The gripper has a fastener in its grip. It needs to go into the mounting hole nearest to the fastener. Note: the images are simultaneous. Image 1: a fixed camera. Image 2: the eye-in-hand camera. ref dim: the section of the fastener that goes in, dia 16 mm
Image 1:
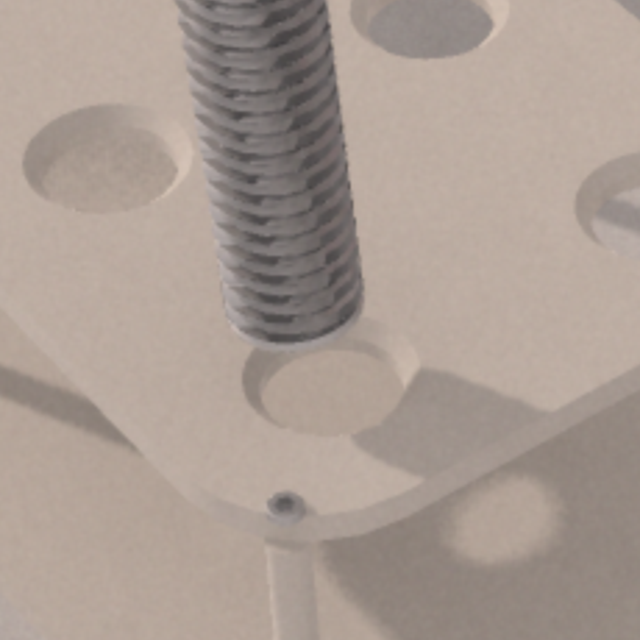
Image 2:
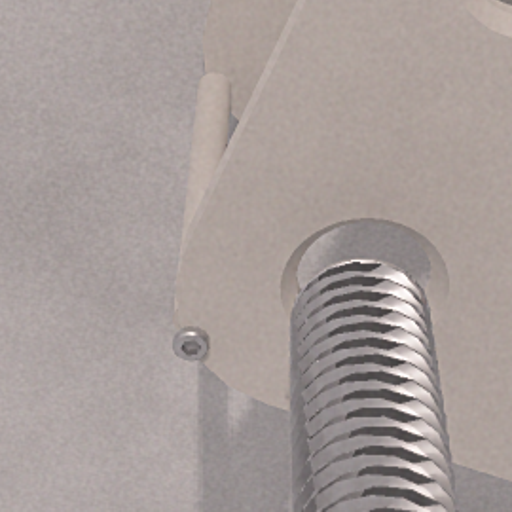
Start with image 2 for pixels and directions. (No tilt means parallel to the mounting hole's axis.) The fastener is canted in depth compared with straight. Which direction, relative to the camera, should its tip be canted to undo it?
Toward the camera
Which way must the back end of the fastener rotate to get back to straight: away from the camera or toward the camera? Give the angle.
Away from the camera, 4°
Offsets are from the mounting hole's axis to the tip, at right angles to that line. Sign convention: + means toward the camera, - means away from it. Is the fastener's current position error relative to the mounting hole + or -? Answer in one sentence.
The error is +.
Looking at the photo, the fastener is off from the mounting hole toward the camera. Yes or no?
Yes
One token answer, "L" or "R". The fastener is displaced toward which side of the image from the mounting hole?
L
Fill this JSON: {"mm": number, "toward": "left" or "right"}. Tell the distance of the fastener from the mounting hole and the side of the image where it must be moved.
{"mm": 0.8, "toward": "right"}
